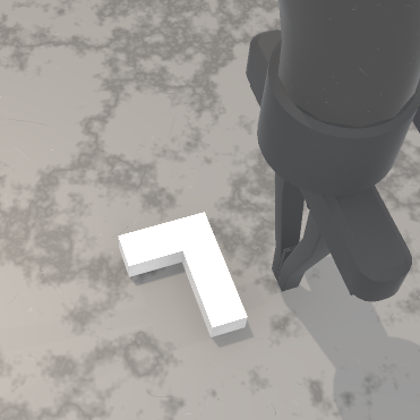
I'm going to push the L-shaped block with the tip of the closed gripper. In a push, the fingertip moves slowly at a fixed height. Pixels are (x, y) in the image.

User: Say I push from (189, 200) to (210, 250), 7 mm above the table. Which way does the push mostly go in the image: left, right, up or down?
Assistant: down

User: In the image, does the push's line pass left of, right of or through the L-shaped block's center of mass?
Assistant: Right of it

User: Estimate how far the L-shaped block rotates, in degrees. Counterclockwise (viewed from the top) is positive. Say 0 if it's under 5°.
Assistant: -24
